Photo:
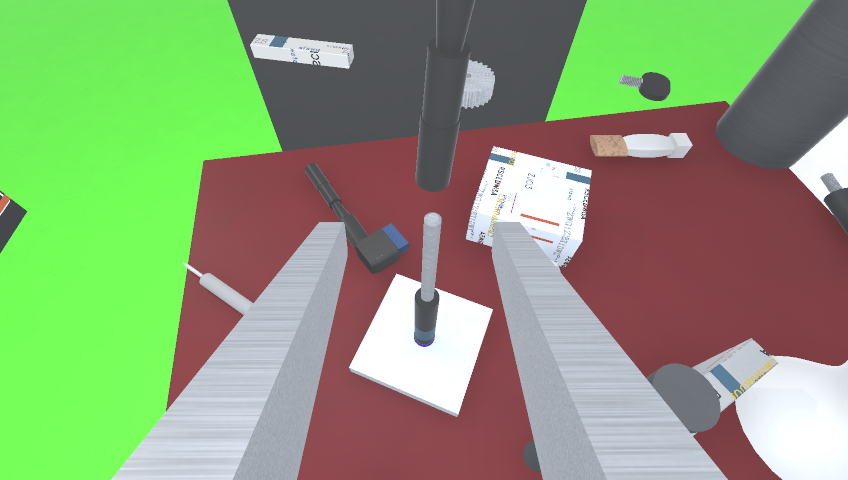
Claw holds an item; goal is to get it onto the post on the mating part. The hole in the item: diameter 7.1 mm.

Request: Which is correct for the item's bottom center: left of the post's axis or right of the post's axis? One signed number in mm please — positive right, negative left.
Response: -1
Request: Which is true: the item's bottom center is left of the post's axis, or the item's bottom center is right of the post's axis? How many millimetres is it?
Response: 1 mm left
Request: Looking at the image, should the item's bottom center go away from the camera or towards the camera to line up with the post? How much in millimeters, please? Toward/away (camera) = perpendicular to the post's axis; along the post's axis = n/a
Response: 0 mm
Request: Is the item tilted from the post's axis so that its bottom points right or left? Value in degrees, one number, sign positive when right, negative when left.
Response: -3
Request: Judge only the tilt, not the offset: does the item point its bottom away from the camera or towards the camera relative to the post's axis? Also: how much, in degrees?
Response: 2 degrees towards
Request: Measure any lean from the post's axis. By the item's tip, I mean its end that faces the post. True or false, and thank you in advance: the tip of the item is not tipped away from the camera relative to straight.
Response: True
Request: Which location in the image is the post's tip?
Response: (432, 217)
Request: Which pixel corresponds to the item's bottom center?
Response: (432, 179)
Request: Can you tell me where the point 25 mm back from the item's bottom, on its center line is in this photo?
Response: (440, 116)
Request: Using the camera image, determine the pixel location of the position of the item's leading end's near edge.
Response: (431, 192)
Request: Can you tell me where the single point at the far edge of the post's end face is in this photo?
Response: (433, 212)
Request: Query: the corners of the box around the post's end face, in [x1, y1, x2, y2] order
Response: [427, 212, 438, 221]
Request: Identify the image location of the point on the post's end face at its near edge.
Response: (432, 221)
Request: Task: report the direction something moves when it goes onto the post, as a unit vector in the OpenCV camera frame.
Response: [-0.03, 0.55, 0.83]
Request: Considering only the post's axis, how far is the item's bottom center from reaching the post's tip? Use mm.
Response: 20 mm
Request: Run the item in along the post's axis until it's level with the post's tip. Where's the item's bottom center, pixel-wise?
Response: (430, 216)
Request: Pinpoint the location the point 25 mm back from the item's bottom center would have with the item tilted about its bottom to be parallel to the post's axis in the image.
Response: (436, 118)
